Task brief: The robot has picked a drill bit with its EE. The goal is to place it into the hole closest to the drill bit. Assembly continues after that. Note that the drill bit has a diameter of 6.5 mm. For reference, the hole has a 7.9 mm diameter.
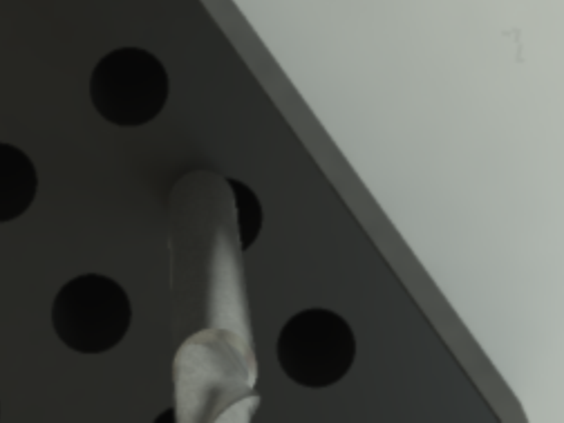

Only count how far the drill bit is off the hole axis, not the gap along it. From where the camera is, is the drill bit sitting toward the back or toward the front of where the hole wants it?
front
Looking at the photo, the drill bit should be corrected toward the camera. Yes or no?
No
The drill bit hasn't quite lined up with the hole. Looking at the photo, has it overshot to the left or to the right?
It has overshot to the left.
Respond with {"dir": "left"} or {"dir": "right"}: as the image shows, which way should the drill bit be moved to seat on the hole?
{"dir": "right"}
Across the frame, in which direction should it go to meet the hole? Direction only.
right
